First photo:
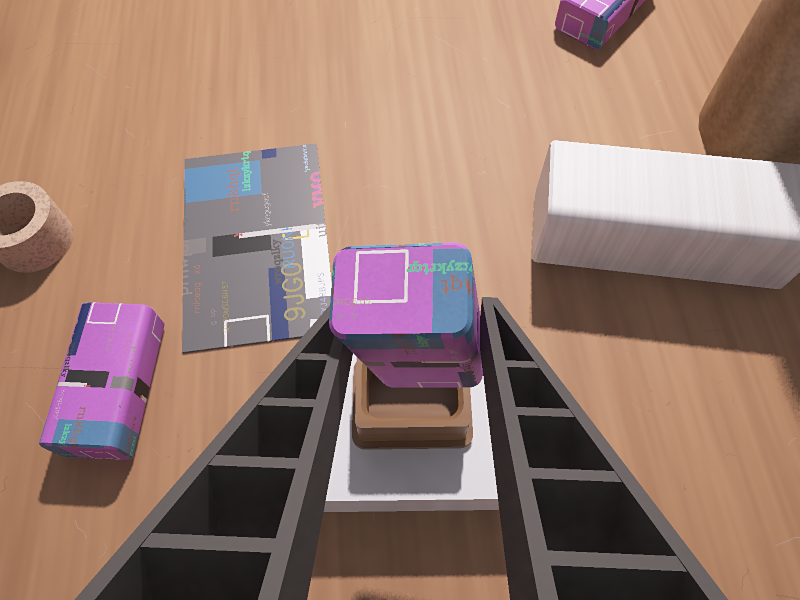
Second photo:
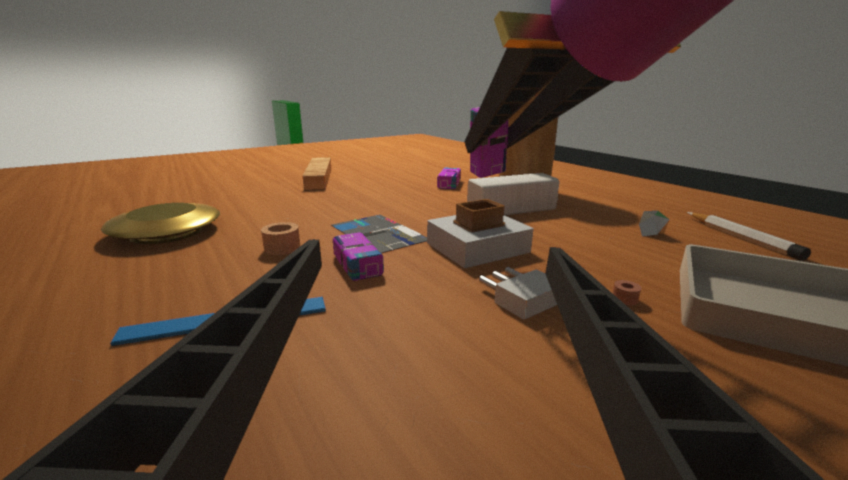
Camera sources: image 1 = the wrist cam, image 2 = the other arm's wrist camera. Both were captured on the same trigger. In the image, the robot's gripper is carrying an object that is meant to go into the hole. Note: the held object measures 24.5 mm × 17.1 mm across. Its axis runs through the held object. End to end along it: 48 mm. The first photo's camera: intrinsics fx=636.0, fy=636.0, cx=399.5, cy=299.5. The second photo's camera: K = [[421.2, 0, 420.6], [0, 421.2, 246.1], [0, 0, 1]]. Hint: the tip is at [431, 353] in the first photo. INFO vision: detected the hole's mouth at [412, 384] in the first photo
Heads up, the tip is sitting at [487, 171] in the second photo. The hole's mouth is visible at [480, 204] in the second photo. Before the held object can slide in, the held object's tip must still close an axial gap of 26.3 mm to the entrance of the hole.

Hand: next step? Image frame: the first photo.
Swing the object's top 8.0 degrees right and 9.3 degrees away from the camera, pivoting on its tip. Roll it 3.1 degrees counterclockwise, as seen from its top. Move the object 5 mm left and 1 mm away from the camera. Then push it straight in.
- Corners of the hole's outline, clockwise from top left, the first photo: [366, 355], [456, 354], [459, 415], [365, 417]
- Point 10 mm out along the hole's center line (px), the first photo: [412, 372]
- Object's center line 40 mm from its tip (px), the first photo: [406, 303]
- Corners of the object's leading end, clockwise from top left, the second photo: [469, 171], [494, 164], [506, 171], [480, 178]
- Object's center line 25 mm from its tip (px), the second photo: [488, 140]
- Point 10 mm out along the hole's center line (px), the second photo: [480, 192]
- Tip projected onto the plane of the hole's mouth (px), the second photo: [485, 204]
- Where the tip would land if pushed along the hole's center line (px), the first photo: [428, 388]
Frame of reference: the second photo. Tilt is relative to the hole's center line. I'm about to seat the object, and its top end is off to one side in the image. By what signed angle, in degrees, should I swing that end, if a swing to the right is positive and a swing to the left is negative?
1.7°
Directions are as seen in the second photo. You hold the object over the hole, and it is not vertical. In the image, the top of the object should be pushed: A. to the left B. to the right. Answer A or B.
B
